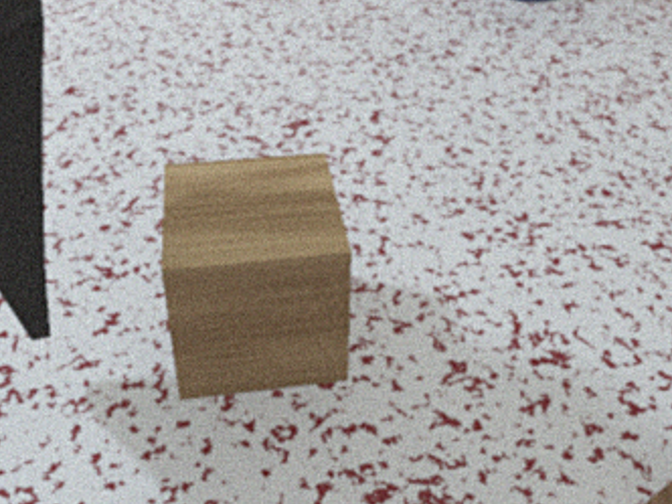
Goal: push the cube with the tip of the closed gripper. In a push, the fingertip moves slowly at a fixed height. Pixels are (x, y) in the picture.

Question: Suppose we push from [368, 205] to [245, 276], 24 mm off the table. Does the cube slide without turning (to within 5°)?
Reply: No.
